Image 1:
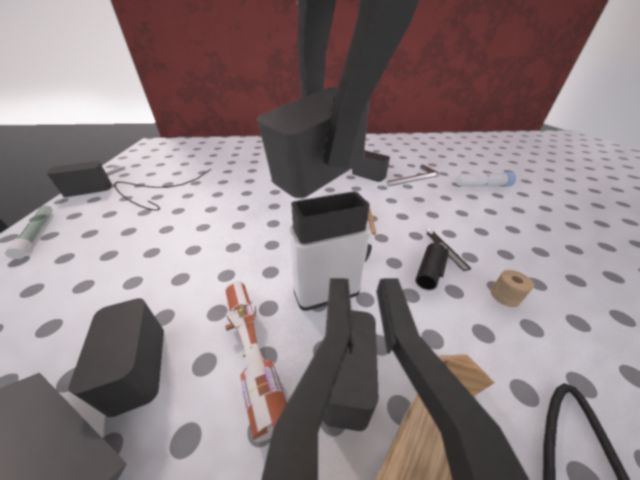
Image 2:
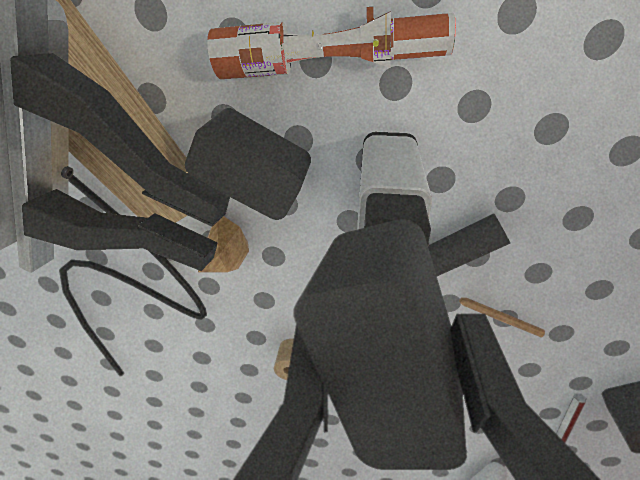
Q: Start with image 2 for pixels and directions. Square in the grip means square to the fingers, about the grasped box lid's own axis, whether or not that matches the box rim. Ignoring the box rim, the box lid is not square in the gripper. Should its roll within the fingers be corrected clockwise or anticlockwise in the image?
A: Clockwise

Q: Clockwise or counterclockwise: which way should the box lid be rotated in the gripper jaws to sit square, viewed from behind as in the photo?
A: Clockwise

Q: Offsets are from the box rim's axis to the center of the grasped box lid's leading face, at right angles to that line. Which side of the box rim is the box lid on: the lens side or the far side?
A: the lens side

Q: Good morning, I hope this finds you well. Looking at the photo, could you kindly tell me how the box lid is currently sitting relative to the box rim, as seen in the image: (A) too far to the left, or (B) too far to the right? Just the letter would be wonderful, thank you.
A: B

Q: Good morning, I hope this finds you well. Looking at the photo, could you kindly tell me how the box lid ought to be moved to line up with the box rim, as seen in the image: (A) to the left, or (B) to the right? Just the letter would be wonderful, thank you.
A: A

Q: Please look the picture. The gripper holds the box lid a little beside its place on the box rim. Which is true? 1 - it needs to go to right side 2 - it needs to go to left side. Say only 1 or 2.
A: 2

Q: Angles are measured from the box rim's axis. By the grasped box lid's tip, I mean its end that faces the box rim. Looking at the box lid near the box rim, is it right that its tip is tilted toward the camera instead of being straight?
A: No

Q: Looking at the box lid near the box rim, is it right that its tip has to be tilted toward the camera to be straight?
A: Yes

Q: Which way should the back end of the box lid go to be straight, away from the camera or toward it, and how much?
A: Away from the camera, 8.6 degrees.

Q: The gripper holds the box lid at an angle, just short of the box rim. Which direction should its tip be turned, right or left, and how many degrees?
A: Left, 7.8 degrees

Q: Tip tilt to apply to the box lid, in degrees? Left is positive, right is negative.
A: +7.8°

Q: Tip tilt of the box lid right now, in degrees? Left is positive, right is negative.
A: -7.8°

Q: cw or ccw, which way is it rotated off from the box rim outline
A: ccw

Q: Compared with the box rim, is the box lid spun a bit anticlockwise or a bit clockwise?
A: anticlockwise

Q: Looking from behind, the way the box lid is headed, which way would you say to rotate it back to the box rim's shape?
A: Clockwise.
